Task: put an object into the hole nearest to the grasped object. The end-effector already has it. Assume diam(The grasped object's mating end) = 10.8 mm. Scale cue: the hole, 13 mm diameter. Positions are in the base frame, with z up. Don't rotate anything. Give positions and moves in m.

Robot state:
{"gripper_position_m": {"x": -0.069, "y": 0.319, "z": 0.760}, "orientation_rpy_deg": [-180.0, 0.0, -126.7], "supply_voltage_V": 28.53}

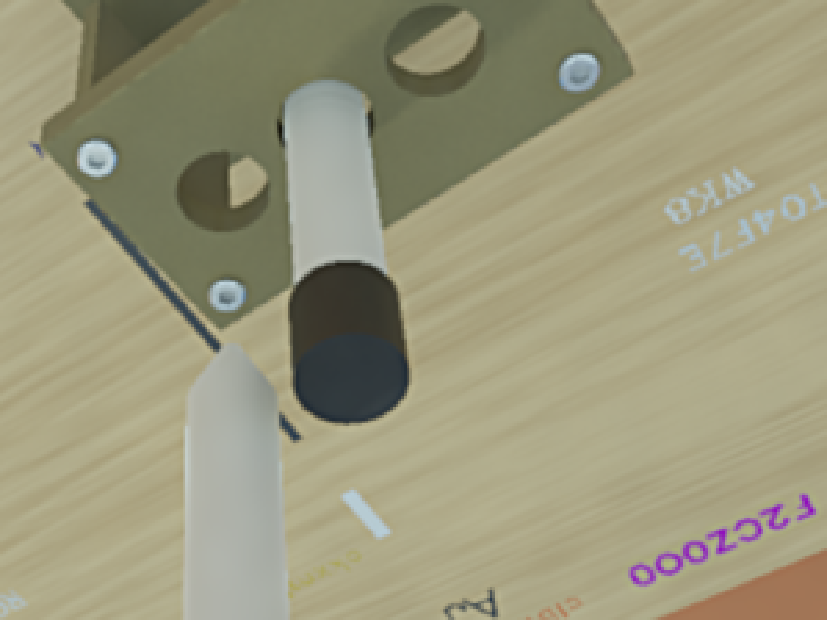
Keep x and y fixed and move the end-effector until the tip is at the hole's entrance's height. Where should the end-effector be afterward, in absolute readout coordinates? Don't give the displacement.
{"x": -0.069, "y": 0.319, "z": 0.725}

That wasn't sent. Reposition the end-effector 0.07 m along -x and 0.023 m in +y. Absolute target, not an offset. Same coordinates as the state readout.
{"x": -0.139, "y": 0.342, "z": 0.760}
